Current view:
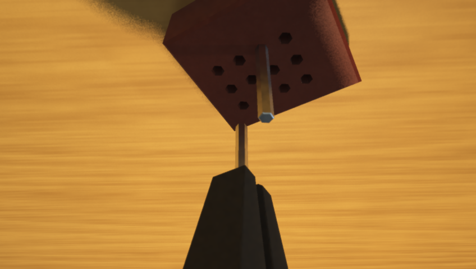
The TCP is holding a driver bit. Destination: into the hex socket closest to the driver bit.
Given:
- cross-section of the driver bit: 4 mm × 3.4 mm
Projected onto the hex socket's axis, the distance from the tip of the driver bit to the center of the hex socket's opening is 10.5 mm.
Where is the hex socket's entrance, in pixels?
[243, 105]

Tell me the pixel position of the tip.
[241, 126]

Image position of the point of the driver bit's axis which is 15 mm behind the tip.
[241, 161]

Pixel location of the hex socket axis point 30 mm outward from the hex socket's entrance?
[243, 172]

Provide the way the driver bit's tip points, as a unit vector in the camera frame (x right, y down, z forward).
[0.01, -0.72, 0.70]

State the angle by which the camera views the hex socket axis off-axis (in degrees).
41°

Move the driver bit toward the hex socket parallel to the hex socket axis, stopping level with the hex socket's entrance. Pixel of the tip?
[241, 106]

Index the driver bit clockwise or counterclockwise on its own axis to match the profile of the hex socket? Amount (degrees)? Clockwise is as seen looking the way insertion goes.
Unclear from this view: somewhere between 6° clockwise and 23° counterclockwise. I'd look again from closer, or from another side.

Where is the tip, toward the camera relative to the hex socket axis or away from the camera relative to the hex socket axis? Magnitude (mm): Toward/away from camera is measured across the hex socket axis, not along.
0 mm

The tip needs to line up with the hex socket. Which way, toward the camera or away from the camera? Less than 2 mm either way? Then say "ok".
ok

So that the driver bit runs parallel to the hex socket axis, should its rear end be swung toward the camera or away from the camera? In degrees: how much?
0°

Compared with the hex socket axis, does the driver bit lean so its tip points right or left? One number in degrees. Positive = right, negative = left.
0

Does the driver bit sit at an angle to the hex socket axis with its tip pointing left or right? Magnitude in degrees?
0°

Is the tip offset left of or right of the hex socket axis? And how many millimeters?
left, 1 mm

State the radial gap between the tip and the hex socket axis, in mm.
1 mm

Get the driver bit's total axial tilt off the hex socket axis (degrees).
0°
